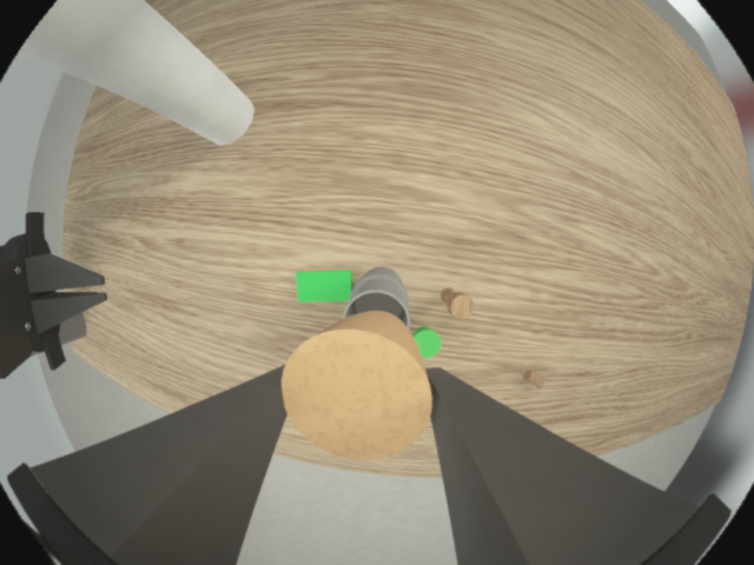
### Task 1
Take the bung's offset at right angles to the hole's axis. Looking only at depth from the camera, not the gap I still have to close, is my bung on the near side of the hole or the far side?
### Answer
It's on the near side.

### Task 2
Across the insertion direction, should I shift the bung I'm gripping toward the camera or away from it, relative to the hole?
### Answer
I should shift it away from the camera.

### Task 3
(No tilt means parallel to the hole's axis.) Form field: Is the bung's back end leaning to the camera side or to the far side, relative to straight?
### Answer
The back end leans 3° to the camera side.

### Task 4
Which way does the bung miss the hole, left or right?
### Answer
right

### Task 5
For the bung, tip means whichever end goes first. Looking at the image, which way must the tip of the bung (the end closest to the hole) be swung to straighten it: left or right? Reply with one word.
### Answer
left
